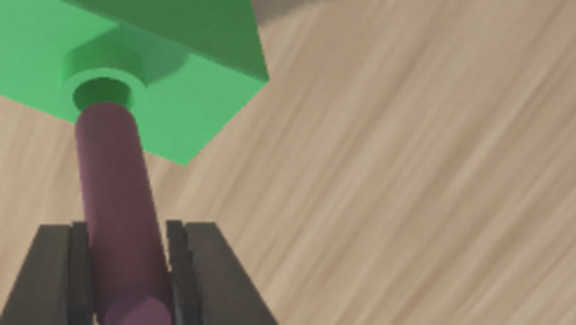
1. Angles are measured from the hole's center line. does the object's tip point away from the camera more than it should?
yes

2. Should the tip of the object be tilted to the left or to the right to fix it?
The tip should be tilted to the right.

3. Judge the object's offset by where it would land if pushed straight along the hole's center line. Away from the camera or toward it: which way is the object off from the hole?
toward

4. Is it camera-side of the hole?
Yes.
